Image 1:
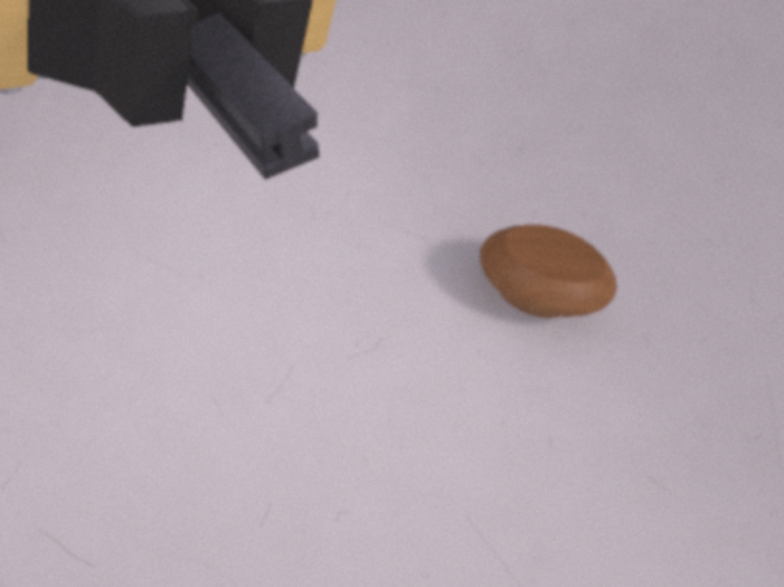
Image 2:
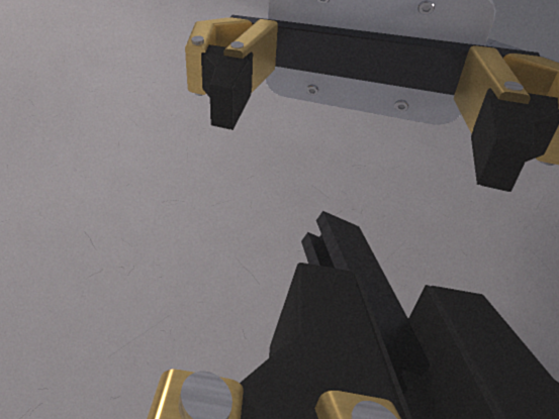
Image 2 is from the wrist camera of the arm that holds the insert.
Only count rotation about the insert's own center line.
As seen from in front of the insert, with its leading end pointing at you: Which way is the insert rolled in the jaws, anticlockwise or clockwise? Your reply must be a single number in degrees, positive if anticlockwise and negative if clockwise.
17

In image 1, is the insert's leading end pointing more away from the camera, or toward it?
toward

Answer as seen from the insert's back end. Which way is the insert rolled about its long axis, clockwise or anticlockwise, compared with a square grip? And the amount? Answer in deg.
17° clockwise

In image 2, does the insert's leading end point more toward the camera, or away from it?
away

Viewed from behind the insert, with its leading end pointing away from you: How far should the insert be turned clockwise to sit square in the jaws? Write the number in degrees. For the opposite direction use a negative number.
-17
